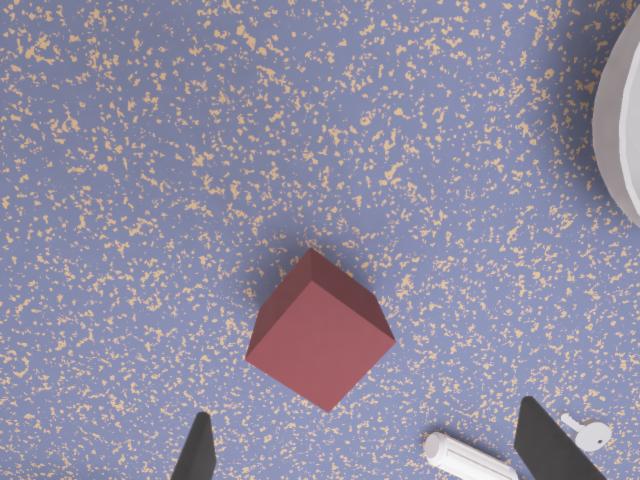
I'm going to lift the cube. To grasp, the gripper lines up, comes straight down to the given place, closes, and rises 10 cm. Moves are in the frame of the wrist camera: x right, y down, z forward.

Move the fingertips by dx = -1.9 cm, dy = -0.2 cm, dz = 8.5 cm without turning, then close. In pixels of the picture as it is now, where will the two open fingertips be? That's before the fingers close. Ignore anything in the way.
(229, 344) and (396, 337)

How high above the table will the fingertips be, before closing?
4.8 cm

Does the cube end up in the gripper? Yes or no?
Yes
